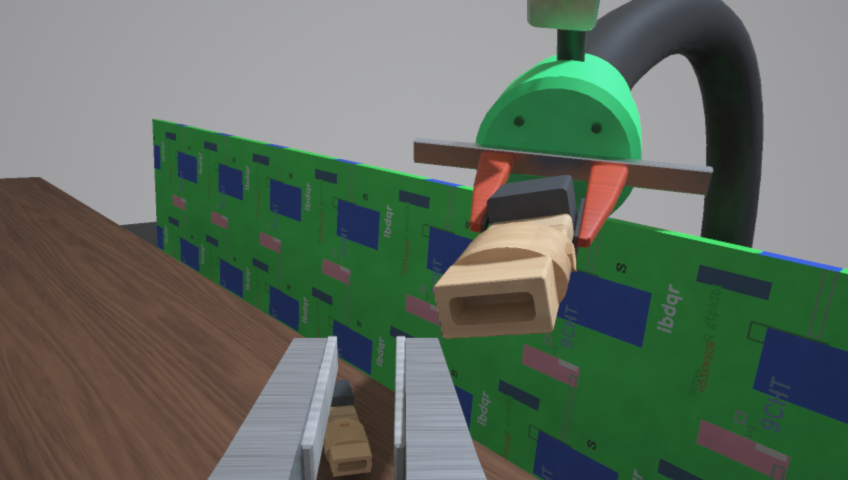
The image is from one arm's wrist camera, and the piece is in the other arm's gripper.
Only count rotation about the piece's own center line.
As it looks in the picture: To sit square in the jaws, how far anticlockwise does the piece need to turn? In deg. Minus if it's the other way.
-15
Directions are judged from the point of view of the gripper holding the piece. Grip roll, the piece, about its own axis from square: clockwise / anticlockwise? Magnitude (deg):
clockwise, 15°
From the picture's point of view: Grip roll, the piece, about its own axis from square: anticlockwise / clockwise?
anticlockwise
